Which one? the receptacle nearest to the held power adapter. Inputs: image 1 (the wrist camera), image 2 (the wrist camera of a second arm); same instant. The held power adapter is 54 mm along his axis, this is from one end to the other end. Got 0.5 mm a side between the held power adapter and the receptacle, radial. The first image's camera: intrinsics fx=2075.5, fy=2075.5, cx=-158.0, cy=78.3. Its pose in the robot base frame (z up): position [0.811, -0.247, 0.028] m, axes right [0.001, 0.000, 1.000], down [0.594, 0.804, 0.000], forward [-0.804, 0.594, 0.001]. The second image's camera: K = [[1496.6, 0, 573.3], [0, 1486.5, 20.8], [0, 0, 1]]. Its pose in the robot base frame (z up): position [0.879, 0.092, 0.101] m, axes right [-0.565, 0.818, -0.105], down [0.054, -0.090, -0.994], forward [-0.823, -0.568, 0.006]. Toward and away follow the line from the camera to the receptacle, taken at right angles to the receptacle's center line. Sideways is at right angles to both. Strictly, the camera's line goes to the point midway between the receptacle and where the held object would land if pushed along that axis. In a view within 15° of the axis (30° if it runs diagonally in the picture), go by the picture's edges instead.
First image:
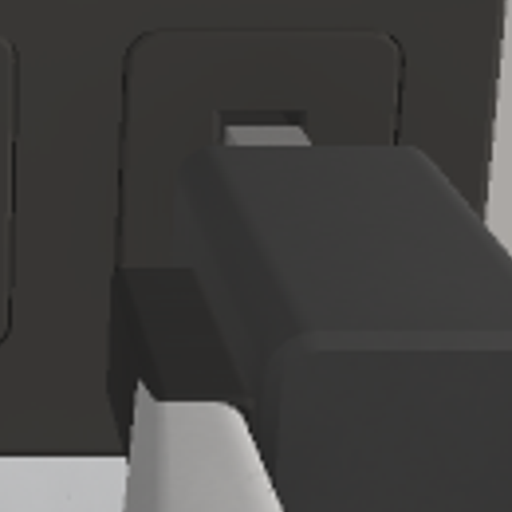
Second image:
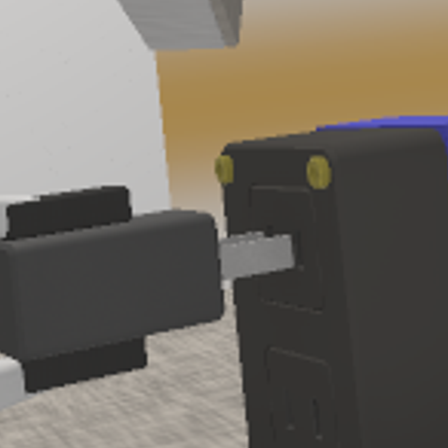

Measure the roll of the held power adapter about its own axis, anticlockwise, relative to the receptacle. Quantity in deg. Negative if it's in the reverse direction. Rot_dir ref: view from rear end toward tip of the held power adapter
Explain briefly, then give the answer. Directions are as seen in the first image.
Across its tip, its midline runs from (222, 202) to (293, 202)
Matched to the receptacle, that would run from (222, 202) to (293, 202)
So it's rolled about 0°
Answer: 0
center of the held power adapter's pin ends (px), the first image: (258, 202)
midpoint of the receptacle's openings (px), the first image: (256, 195)
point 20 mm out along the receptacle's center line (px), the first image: (304, 282)
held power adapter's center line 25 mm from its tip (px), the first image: (321, 315)
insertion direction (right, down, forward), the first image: [0.00, -0.29, 0.96]
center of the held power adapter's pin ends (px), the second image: (278, 248)
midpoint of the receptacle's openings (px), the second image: (284, 247)
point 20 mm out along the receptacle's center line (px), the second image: (188, 264)
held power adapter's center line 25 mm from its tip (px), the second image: (156, 270)
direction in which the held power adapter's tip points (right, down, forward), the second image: [0.81, -0.08, 0.59]
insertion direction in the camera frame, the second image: [0.81, -0.08, 0.59]
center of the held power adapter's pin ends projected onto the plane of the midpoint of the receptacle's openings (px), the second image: (284, 247)
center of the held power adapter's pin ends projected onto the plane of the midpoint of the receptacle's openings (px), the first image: (254, 196)
